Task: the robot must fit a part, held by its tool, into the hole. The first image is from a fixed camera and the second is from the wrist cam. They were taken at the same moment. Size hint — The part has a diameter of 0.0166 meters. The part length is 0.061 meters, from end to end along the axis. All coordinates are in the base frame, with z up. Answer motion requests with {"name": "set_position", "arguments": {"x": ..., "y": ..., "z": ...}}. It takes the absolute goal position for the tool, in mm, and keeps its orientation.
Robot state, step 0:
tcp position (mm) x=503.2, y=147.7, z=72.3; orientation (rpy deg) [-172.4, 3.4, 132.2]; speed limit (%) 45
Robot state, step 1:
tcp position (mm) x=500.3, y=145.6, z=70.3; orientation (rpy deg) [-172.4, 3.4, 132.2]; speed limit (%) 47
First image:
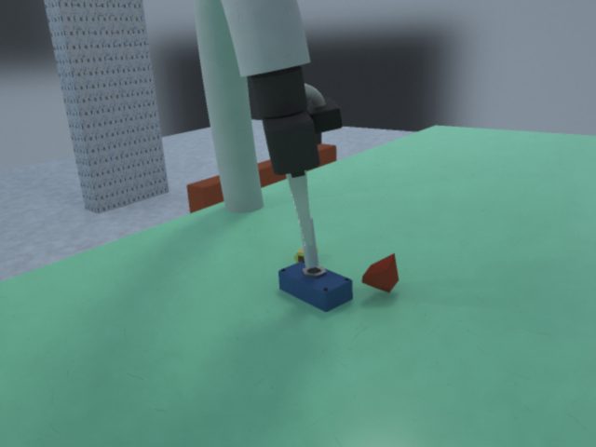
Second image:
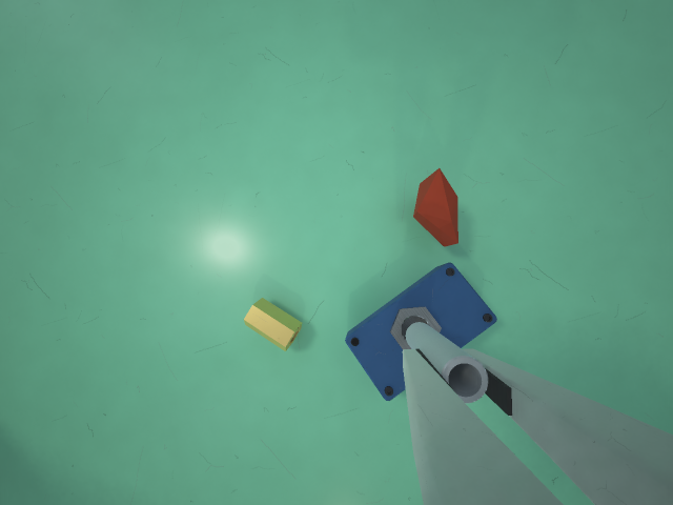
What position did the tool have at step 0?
x=503.2, y=147.7, z=72.3
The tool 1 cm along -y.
{"name": "set_position", "arguments": {"x": 500.3, "y": 135.6, "z": 70.3}}
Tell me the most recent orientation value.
[-172.4, 3.4, 132.2]
